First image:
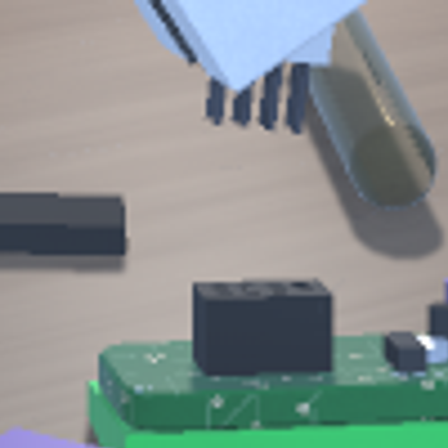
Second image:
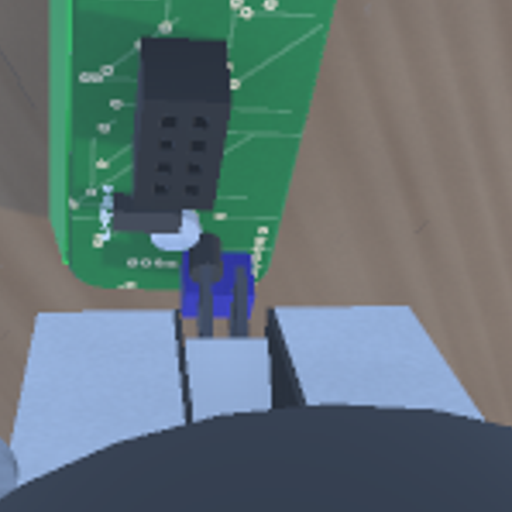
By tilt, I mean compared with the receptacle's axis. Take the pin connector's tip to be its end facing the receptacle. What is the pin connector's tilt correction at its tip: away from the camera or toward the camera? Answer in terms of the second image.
The tip needs 8° away from the camera.
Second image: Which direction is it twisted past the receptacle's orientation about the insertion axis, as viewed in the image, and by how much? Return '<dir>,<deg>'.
counterclockwise,4
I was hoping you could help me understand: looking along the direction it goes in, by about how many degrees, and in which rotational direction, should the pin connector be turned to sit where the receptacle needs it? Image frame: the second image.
4° clockwise
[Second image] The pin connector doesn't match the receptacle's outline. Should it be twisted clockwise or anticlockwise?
clockwise
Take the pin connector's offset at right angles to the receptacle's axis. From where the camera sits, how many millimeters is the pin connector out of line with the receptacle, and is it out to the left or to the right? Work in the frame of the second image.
3 mm, to the right
